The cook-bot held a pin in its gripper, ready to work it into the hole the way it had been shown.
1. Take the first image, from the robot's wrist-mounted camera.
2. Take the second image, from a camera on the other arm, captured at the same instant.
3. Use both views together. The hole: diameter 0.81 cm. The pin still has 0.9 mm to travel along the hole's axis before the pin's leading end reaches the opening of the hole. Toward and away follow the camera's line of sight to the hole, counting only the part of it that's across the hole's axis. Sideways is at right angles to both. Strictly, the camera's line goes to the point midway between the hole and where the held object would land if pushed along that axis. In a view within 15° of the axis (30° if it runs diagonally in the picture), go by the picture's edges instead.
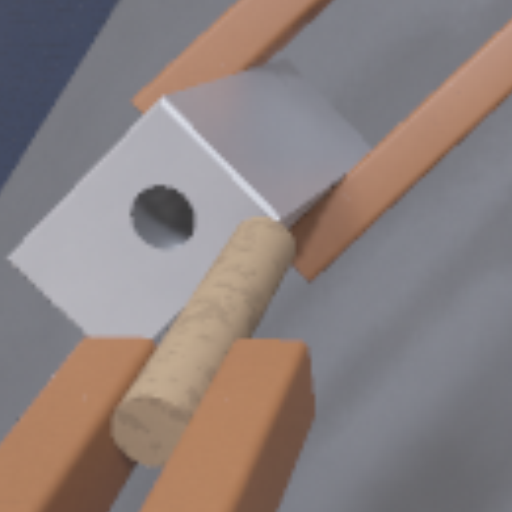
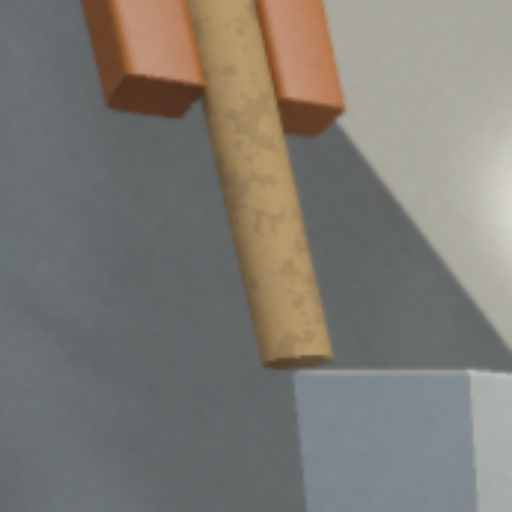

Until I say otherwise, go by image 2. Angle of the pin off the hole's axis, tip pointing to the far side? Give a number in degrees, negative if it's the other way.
-8
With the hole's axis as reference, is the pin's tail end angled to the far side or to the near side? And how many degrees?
8 deg to the far side
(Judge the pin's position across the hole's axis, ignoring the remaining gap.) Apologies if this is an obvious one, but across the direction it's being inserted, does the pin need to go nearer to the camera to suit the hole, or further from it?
further
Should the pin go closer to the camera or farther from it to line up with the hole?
Farther
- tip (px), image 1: [264, 245]
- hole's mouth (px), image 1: [163, 218]
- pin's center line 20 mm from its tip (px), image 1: [220, 319]
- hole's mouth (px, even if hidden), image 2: [412, 371]
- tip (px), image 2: [298, 362]
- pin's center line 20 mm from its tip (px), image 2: [257, 184]
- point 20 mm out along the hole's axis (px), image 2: [398, 198]
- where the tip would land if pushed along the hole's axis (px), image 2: [299, 370]
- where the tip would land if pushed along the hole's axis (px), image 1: [266, 244]
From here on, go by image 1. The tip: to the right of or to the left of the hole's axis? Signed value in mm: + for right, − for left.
12.6
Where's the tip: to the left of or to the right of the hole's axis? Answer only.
right
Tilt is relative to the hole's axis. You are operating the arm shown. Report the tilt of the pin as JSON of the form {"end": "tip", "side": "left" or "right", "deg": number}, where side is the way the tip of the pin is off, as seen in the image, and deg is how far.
{"end": "tip", "side": "left", "deg": 3}
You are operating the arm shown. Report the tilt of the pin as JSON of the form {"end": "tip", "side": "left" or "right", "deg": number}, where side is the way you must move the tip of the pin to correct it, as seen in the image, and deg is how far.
{"end": "tip", "side": "right", "deg": 3}
